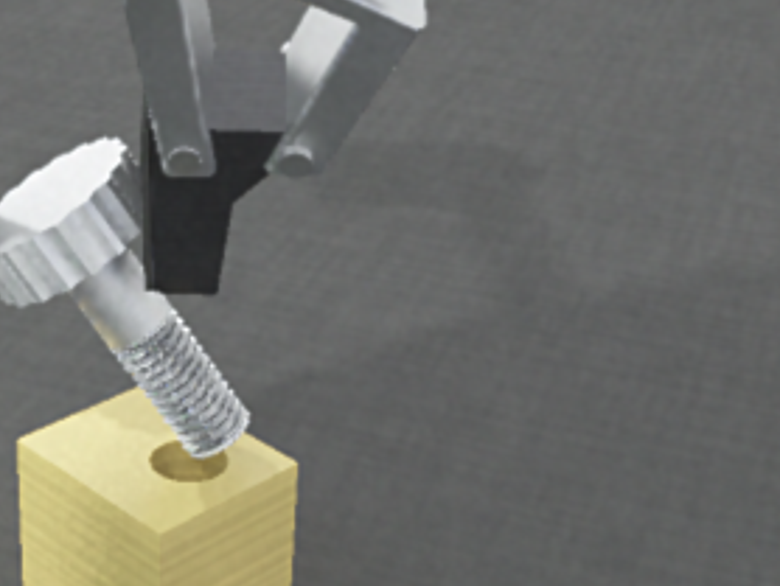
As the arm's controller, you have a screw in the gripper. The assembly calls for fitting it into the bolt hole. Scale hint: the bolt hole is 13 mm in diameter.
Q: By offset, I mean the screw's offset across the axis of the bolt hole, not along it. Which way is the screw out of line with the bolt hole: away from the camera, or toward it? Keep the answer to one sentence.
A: It is out of line away from the camera.
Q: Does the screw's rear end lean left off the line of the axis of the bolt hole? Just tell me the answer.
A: yes
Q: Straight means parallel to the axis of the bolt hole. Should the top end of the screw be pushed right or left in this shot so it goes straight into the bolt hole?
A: Right.
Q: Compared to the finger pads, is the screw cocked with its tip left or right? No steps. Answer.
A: right
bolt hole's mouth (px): (188, 460)
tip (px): (219, 434)
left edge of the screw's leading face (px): (189, 450)
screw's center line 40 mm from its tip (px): (81, 246)
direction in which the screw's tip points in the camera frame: [0.54, 0.75, 0.38]
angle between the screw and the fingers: 37 deg
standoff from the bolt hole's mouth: 3.1 mm
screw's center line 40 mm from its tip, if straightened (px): (225, 209)
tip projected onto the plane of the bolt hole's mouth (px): (219, 450)
